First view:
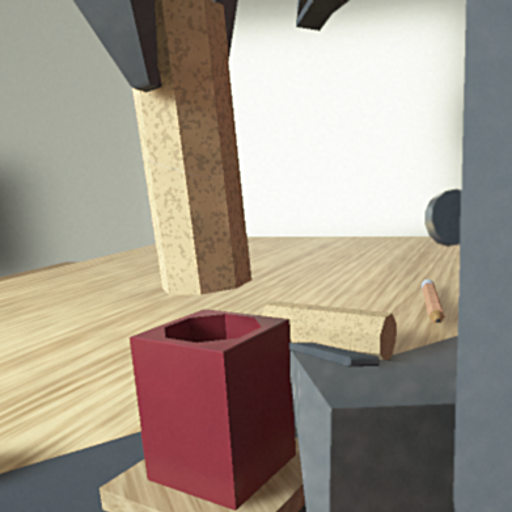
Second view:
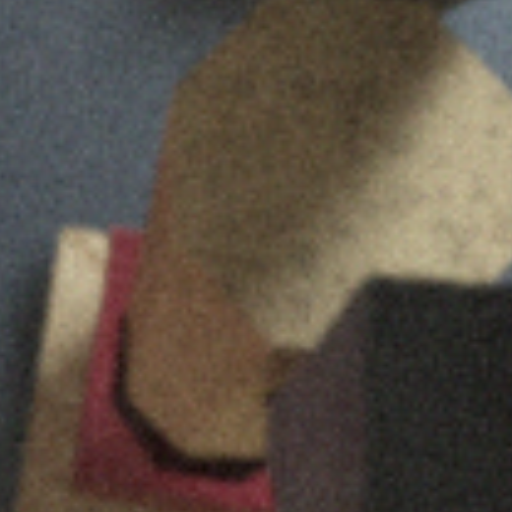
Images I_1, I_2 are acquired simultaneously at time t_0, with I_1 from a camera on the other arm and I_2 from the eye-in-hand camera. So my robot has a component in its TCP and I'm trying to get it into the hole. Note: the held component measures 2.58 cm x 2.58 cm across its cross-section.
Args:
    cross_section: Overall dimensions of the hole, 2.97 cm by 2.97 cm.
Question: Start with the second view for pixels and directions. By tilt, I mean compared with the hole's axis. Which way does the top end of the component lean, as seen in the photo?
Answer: Right
